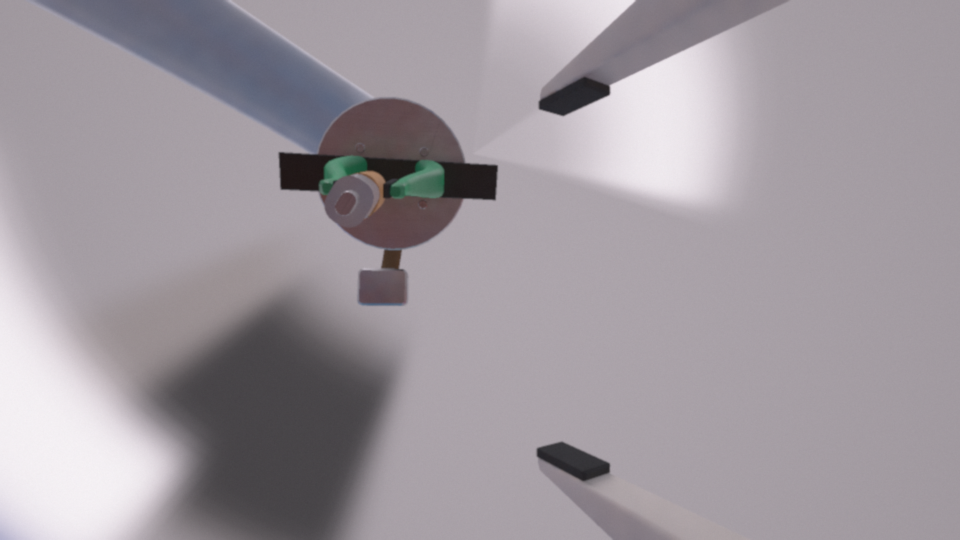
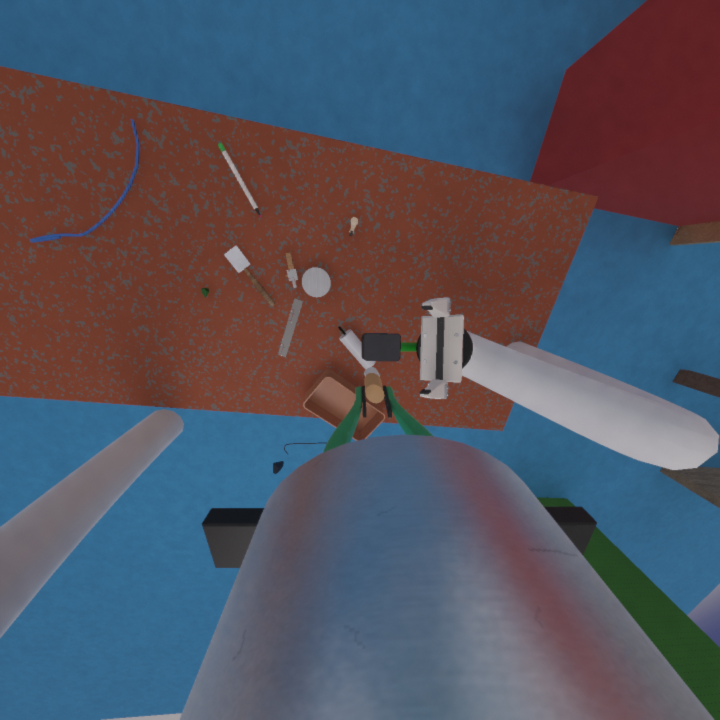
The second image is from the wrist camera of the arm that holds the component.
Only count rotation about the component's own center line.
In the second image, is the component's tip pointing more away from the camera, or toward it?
Away

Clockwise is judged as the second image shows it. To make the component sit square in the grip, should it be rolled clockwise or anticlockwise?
Clockwise
